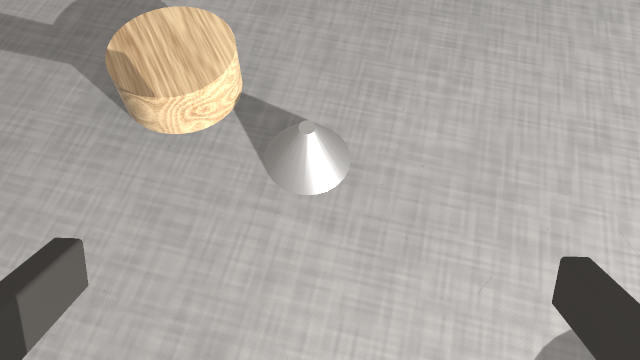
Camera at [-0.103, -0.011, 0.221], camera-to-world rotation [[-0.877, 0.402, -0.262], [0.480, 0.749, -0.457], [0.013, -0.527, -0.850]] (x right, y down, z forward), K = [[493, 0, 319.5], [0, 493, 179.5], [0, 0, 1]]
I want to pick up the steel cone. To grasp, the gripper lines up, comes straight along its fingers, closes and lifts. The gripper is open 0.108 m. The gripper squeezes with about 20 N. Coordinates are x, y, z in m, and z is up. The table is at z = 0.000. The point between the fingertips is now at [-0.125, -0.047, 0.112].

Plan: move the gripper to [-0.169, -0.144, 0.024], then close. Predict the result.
It slips out as the fingers close.

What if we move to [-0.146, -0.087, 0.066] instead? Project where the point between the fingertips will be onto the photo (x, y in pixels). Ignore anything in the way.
[316, 199]

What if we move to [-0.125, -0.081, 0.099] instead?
[263, 189]
